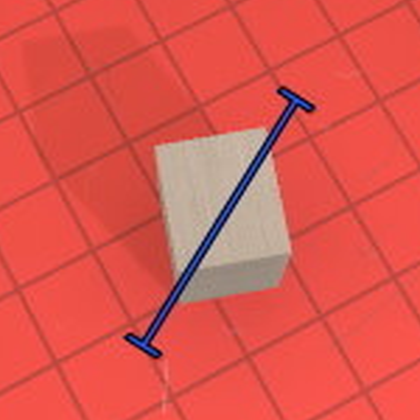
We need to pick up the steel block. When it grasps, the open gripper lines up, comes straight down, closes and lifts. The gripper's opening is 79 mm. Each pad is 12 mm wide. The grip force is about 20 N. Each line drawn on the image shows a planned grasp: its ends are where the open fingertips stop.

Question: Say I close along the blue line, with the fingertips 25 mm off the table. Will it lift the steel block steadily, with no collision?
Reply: Yes.
